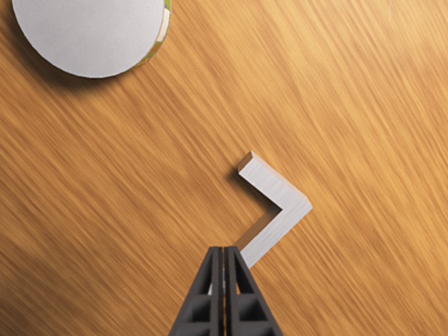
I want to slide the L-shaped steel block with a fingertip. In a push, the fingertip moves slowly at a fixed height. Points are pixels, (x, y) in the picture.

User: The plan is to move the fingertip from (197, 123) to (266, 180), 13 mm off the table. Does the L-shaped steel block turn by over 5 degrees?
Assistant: Yes.
